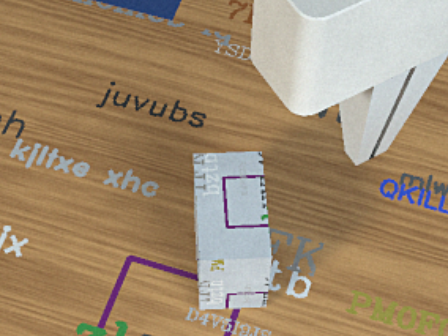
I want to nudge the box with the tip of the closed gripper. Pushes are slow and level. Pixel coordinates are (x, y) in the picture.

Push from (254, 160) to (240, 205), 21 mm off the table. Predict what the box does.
It slides along with almost no turn.
